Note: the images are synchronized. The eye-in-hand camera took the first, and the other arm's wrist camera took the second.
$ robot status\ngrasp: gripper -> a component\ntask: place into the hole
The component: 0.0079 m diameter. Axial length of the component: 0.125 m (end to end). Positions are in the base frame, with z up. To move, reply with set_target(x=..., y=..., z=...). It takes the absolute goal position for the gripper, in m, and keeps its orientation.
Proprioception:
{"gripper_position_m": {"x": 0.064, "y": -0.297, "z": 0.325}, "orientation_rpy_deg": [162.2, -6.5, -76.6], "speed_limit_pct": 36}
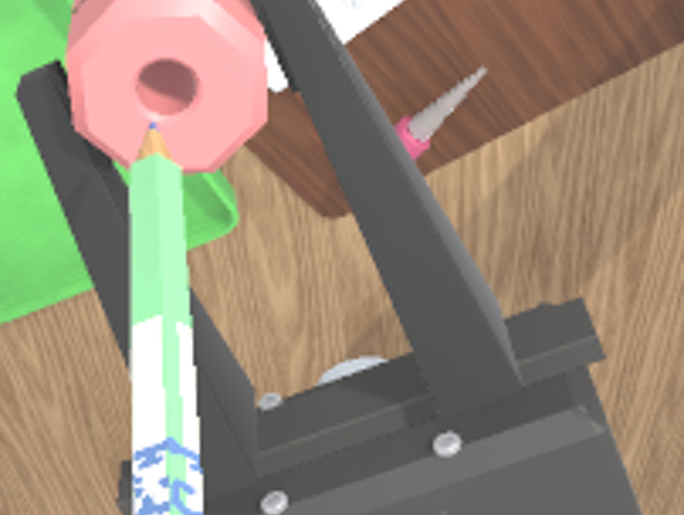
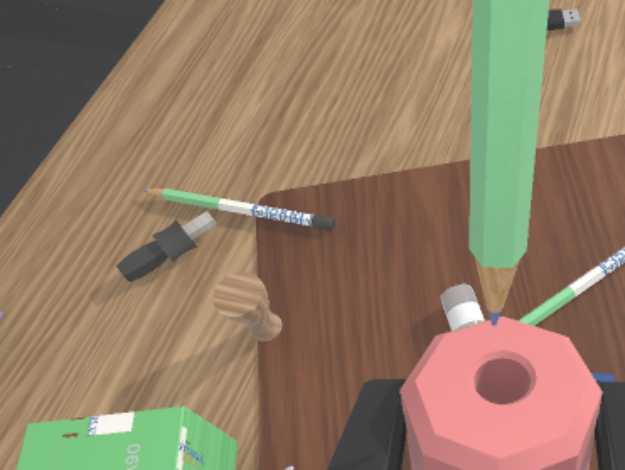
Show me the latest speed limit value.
36%
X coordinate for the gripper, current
0.064
